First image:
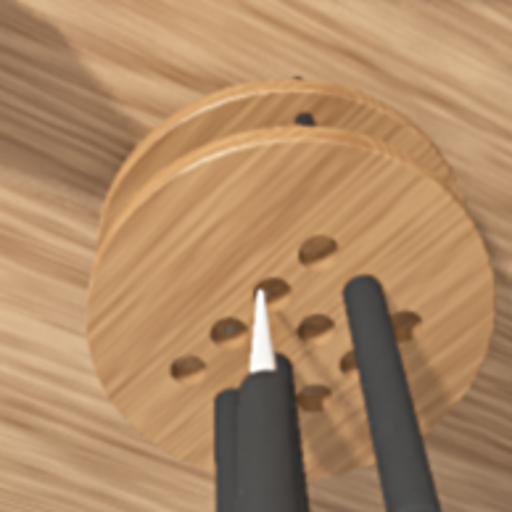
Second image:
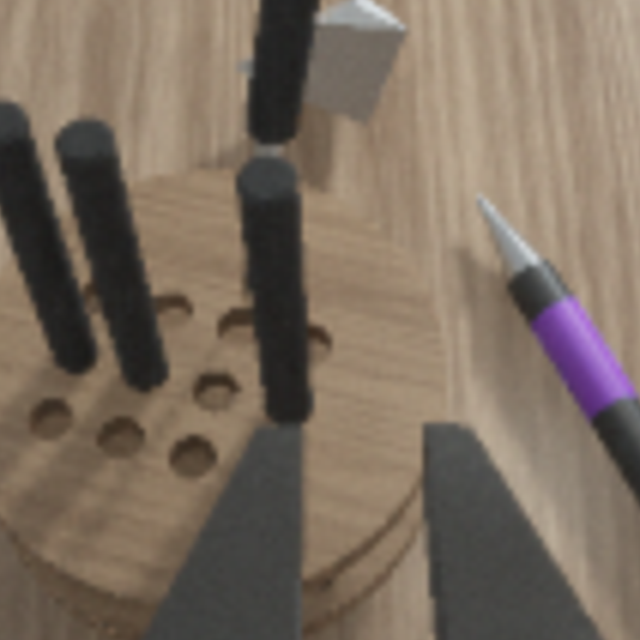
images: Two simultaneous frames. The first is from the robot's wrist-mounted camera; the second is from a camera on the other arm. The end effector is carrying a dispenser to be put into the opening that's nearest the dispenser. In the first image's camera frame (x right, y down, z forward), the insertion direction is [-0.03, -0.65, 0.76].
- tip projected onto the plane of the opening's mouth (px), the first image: (260, 284)
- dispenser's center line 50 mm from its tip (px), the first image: (264, 388)
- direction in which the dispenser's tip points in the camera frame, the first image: [0.00, -0.49, 0.87]
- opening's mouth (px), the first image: (272, 294)
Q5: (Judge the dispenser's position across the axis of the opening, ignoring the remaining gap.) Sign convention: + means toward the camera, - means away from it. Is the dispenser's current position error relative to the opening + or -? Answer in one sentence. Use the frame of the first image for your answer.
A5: The error is +.
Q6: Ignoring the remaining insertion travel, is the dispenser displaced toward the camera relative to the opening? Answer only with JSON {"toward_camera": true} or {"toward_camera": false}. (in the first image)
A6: {"toward_camera": true}
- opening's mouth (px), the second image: (239, 327)
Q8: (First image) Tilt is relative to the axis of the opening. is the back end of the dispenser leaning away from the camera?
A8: no
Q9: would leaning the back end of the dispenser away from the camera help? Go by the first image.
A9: yes
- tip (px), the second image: (243, 301)
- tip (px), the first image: (260, 293)
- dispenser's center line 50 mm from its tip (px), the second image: (269, 131)
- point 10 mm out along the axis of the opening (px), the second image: (235, 302)
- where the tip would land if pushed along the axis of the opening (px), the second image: (244, 310)
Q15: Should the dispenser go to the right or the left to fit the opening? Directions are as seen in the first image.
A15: It should go to the right.
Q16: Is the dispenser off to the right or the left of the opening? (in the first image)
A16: It's off to the left.
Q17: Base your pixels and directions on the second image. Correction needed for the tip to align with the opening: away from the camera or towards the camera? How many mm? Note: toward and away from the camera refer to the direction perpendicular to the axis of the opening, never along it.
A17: towards, 3.8 mm
